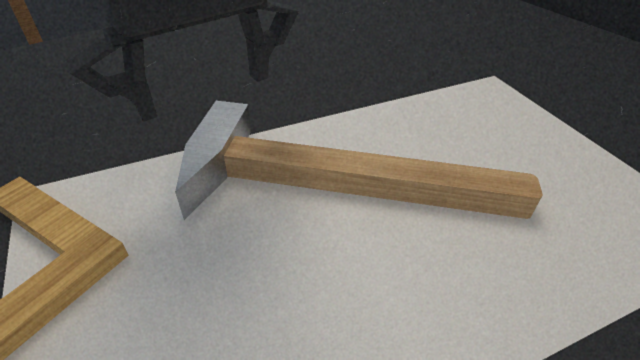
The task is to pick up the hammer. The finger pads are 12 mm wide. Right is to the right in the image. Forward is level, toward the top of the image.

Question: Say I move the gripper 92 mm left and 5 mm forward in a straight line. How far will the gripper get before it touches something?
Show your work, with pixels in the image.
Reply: Path of the gripper's tip: (207, 94) to (76, 89)
Height above the table: 70 mm to 70 mm
Nothing is in the way.
Answer: All the way
